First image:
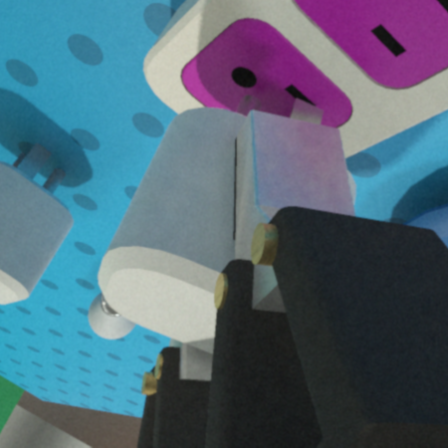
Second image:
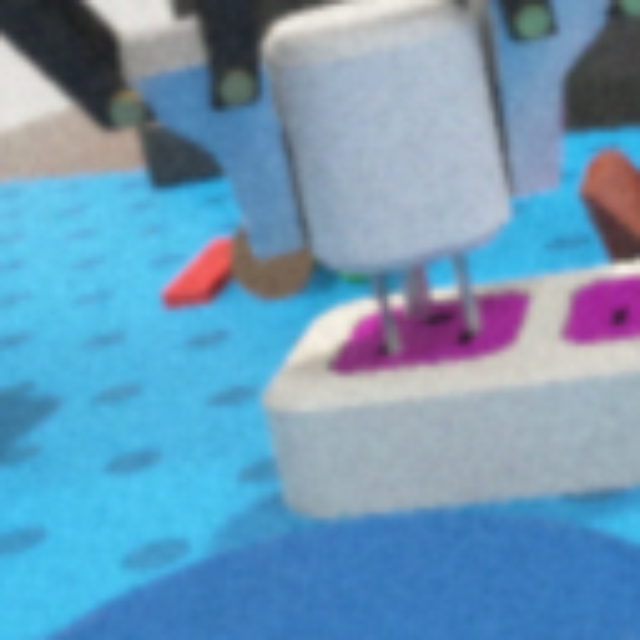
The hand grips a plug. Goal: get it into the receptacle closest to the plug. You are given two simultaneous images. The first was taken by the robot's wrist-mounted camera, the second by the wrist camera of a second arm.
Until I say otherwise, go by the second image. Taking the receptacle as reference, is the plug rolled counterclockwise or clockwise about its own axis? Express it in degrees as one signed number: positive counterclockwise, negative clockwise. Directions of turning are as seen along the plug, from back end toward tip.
19.9

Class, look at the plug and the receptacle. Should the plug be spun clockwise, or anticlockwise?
clockwise

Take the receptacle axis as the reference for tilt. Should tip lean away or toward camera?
toward

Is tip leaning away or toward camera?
away

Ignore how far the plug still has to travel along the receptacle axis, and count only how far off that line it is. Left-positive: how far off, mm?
0.7 mm

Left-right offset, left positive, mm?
0.7 mm

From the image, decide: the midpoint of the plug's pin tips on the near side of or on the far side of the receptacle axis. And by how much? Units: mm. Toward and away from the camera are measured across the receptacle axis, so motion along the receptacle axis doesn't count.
4.2 mm to the near side

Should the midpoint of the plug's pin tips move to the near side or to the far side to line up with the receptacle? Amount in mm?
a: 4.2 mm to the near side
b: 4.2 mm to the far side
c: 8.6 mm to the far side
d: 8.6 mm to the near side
b

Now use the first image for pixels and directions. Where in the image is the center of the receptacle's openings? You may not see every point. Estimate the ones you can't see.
(263, 94)

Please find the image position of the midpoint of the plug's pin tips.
(276, 113)

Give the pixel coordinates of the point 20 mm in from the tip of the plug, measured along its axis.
(252, 184)

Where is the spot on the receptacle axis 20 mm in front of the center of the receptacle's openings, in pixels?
(234, 162)

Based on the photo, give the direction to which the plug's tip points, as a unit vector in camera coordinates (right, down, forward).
[0.25, -0.75, 0.61]

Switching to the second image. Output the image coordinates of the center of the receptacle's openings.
(432, 330)

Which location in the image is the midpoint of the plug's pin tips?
(426, 327)

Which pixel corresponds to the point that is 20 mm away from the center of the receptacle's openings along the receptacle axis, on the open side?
(407, 209)

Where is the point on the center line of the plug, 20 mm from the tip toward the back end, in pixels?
(401, 205)

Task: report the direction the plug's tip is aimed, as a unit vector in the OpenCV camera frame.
[0.20, 0.93, 0.31]

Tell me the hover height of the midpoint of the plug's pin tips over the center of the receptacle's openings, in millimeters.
2.1

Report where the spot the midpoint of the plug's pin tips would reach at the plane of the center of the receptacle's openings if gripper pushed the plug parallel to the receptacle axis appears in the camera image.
(429, 339)

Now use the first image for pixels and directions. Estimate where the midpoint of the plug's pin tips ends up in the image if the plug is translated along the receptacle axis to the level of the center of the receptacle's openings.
(278, 106)

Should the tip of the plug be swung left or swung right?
It should be swung right.

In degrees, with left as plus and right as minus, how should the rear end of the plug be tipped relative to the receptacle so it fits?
+2.4°
